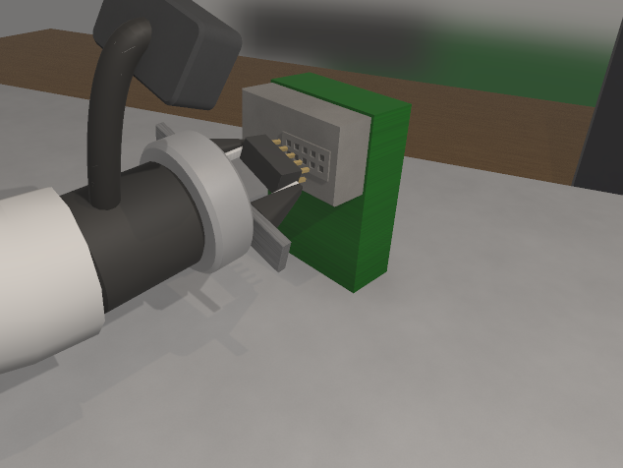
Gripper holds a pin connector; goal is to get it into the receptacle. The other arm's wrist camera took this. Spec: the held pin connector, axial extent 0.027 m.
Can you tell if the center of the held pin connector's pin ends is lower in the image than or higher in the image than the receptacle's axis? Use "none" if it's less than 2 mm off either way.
none
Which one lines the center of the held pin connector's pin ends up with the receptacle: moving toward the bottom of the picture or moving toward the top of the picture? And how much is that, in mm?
0.0 mm
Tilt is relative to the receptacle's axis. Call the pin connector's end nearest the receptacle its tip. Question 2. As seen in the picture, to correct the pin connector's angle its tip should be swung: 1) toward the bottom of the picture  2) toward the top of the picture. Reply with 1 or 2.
2
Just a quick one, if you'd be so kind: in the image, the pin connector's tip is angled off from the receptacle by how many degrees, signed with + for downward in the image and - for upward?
+6°
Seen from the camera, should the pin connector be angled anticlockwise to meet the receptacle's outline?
Yes
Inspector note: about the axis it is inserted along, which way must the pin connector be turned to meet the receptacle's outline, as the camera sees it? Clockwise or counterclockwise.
counterclockwise
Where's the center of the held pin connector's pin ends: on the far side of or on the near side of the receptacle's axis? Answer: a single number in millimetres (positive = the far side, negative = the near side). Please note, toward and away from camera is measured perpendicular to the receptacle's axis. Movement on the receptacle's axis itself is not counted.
0.0
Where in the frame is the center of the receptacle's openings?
[304, 155]
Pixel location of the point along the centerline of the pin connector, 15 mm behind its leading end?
[274, 163]
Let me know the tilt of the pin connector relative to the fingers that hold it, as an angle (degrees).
11
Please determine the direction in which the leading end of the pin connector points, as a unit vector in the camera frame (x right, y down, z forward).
[0.72, -0.17, 0.68]
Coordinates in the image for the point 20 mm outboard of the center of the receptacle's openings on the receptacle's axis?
[282, 163]
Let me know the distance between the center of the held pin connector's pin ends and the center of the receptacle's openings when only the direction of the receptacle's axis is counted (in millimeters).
11.3
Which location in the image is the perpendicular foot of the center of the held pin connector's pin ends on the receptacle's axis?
[292, 160]
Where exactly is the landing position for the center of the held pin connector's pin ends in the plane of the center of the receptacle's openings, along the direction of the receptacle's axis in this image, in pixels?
[304, 155]
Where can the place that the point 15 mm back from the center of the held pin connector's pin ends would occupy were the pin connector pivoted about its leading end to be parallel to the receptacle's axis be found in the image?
[275, 165]
